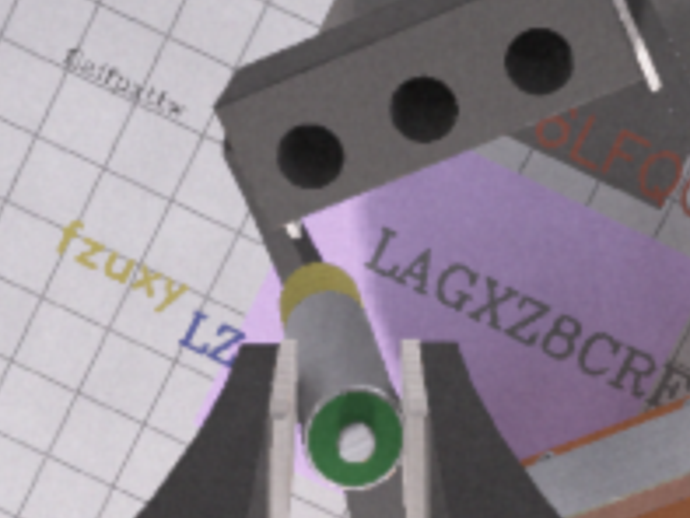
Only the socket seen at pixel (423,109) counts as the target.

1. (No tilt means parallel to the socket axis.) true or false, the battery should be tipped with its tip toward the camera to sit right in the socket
true
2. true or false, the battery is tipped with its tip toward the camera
false
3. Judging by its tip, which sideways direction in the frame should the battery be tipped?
Right
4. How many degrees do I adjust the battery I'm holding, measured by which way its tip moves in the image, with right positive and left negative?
10°
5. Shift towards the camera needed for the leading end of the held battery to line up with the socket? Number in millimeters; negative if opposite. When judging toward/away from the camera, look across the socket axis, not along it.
8.8
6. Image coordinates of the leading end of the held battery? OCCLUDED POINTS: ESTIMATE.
[319, 301]
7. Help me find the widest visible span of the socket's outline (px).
69 px
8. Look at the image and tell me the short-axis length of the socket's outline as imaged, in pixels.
67 px
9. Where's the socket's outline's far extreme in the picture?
[416, 142]
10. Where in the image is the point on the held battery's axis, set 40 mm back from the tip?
[351, 423]
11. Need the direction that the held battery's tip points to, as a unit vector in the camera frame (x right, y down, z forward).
[-0.13, -0.03, 0.99]
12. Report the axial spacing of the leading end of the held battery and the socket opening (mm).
66.4 mm
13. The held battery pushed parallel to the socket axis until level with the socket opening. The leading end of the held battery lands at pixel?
[363, 146]
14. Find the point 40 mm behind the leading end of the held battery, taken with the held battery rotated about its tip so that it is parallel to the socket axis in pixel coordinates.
[273, 462]
